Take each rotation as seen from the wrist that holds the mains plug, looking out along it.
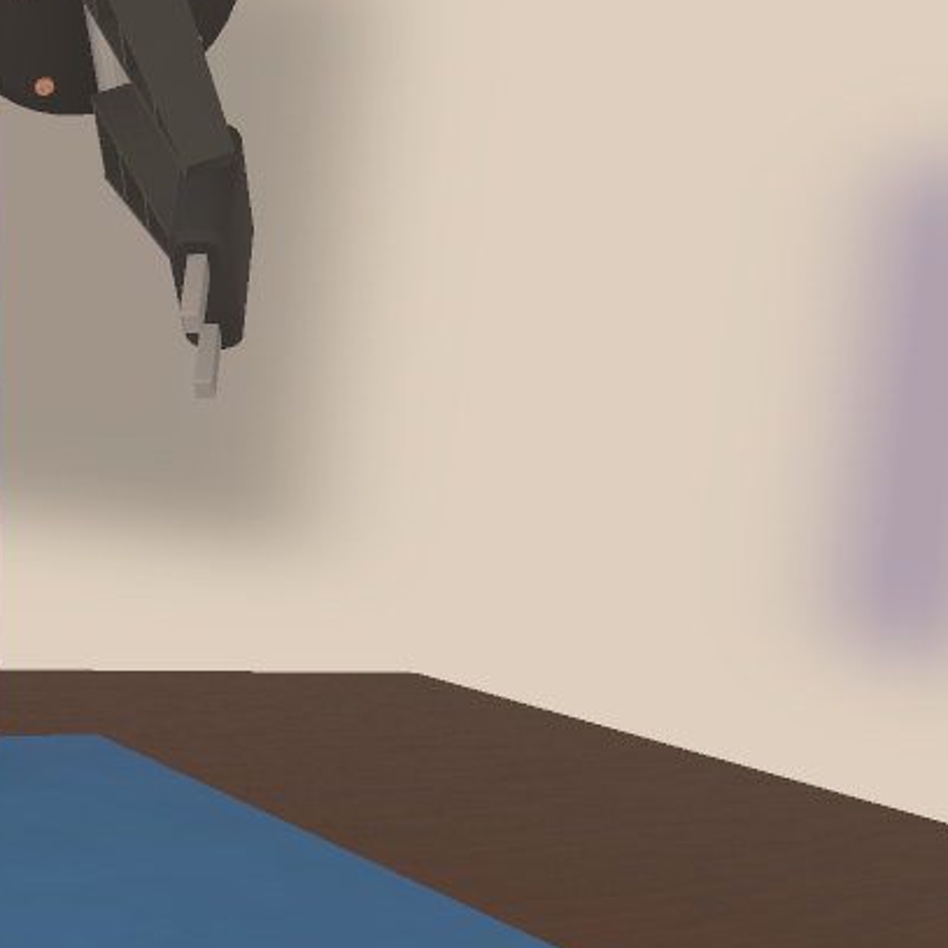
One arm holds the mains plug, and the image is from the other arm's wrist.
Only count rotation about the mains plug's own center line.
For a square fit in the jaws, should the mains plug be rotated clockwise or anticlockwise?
anticlockwise
